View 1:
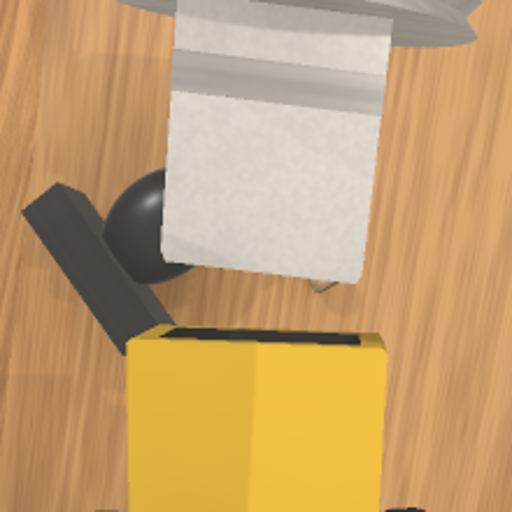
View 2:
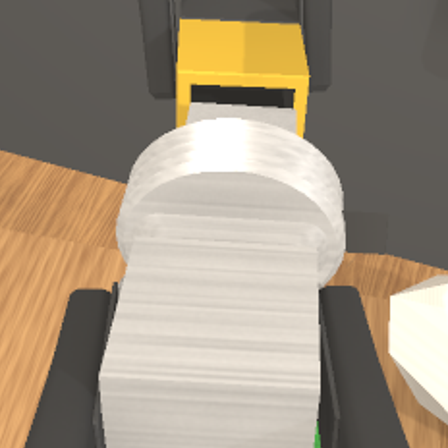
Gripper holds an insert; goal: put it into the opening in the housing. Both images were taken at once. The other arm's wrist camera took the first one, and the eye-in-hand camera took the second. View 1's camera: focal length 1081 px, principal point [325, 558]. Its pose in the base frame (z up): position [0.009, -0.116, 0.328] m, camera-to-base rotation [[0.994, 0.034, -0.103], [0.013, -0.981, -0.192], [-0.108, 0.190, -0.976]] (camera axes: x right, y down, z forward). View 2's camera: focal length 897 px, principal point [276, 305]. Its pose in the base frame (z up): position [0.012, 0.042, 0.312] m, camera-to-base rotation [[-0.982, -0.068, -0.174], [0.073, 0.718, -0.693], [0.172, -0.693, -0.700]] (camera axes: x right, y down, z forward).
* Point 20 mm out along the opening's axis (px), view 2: [244, 167]
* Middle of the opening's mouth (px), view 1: [263, 335]
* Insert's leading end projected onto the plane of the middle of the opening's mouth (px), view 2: [241, 115]
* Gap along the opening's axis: 7.1 mm
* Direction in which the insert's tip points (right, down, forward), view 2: [0.02, -0.62, 0.78]
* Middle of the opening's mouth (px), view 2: [241, 115]
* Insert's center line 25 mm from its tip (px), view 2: [235, 198]
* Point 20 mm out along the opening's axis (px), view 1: [267, 141]
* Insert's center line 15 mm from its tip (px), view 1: [278, 120]
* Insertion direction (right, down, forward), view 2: [-0.06, -0.65, 0.76]
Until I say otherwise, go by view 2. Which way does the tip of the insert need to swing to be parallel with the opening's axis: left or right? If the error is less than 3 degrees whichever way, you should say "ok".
Left
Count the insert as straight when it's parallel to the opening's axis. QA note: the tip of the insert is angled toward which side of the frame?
Right
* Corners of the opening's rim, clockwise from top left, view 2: [190, 84], [295, 88], [289, 145], [189, 142]
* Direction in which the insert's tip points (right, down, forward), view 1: [-0.12, 0.94, 0.31]
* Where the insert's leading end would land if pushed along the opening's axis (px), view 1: [263, 335]
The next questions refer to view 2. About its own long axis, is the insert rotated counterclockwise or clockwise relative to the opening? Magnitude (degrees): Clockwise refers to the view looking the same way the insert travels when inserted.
Counterclockwise, 1 degree
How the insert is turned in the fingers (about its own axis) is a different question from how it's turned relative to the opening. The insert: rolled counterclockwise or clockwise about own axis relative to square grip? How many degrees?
Clockwise, 2 degrees
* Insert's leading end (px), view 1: [264, 269]
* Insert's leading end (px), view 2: [242, 133]
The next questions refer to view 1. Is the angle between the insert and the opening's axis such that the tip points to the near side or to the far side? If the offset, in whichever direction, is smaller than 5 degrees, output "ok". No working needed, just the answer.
ok
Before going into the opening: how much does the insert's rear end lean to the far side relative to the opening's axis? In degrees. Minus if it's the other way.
-2
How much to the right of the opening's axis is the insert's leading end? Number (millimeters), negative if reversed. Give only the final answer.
0.0
